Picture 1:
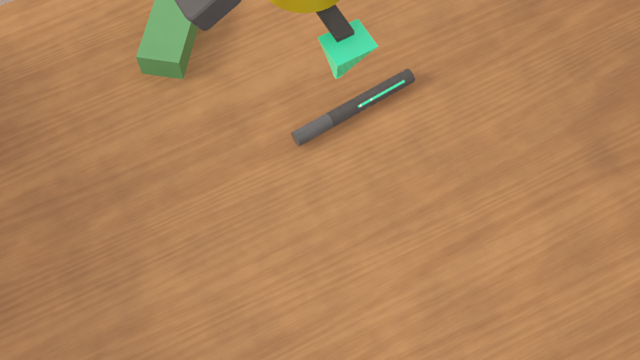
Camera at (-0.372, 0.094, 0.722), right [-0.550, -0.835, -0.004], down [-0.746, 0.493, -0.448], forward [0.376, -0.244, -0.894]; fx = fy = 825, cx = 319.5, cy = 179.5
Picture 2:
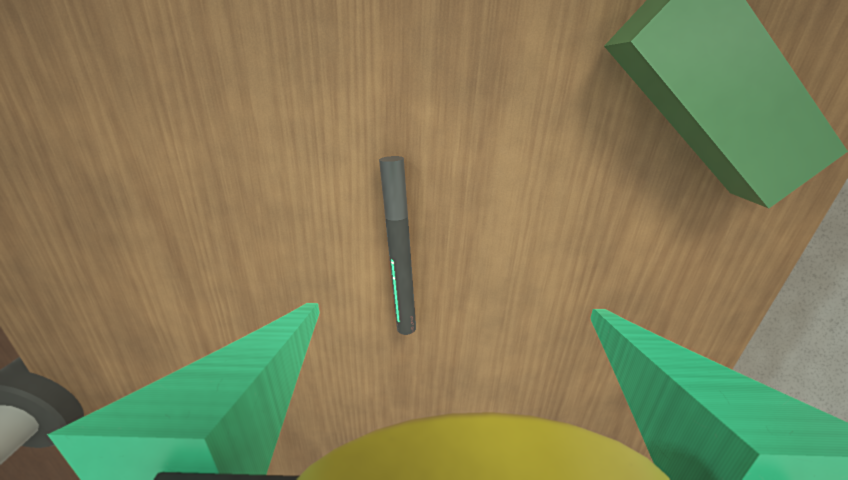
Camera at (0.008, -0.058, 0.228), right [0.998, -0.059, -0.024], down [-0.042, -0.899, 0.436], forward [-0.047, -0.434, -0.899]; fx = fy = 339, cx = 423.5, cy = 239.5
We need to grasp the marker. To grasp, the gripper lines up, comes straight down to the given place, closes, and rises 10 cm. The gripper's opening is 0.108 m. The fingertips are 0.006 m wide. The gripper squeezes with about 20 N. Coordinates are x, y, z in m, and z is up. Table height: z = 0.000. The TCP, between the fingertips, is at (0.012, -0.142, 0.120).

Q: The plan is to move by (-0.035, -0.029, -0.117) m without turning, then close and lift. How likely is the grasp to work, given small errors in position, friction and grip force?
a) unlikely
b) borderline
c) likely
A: c

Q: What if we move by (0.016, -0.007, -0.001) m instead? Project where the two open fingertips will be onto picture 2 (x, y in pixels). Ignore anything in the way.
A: (361, 318) and (628, 324)

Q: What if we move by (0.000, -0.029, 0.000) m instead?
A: (331, 362) and (580, 368)

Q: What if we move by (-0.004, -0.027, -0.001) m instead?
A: (321, 357) and (570, 363)

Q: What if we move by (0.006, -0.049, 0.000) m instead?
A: (352, 394) and (588, 400)
